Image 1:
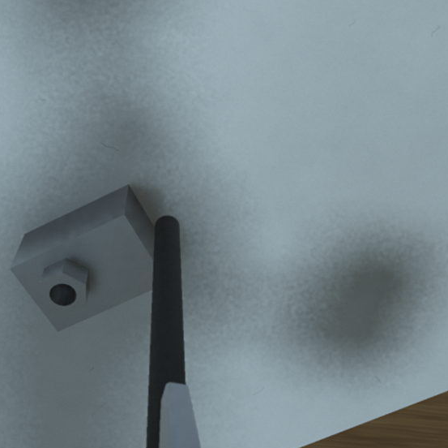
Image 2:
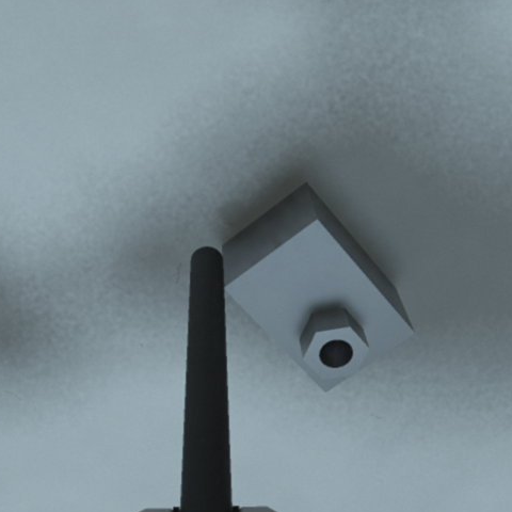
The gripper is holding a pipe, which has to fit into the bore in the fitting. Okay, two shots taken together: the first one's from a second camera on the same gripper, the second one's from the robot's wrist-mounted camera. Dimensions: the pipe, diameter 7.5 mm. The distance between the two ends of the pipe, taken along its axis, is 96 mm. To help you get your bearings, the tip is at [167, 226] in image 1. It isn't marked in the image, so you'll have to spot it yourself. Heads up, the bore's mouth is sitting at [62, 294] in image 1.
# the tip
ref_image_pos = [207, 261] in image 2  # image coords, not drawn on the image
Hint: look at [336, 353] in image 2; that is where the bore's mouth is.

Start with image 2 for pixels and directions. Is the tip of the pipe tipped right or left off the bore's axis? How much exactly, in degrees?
0 degrees
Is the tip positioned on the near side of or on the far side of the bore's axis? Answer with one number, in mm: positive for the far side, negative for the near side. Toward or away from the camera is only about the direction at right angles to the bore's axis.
-31.6
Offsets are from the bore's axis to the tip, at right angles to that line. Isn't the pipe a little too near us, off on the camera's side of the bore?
Yes
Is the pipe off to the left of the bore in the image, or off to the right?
It's off to the left.
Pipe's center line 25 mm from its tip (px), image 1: [167, 270]
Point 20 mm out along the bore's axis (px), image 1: [52, 334]
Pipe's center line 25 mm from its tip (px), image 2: [206, 319]
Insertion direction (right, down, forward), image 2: [-0.06, -0.45, 0.89]
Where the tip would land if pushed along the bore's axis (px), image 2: [207, 258]
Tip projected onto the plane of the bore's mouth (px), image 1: [167, 224]
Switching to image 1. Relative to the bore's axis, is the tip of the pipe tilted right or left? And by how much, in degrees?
0 degrees
